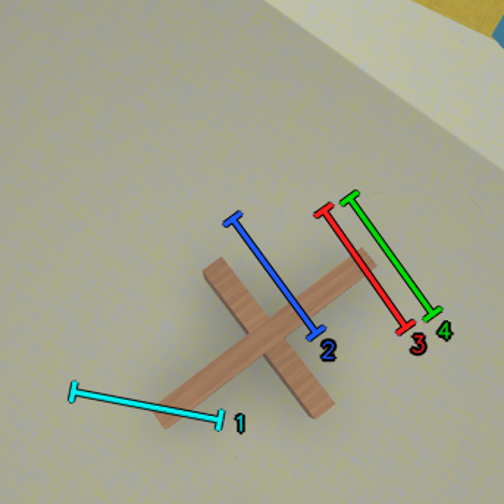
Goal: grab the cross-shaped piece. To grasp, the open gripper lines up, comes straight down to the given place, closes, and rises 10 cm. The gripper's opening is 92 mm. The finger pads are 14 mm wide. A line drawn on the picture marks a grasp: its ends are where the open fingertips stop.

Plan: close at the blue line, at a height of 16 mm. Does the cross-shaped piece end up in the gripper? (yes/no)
yes
